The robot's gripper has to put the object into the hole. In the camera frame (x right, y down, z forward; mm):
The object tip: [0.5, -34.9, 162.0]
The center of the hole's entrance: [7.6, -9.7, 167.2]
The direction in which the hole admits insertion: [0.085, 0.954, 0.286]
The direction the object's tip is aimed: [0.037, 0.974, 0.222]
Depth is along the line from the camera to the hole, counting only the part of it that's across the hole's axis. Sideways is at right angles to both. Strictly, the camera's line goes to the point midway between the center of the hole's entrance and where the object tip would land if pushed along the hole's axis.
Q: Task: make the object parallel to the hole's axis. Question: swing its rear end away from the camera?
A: no
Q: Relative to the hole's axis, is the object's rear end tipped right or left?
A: right
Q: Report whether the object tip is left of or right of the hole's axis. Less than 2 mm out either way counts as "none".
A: left
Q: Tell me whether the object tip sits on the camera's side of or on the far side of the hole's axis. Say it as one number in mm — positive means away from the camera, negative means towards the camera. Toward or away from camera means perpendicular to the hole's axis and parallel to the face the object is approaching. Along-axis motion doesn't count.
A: 2.3
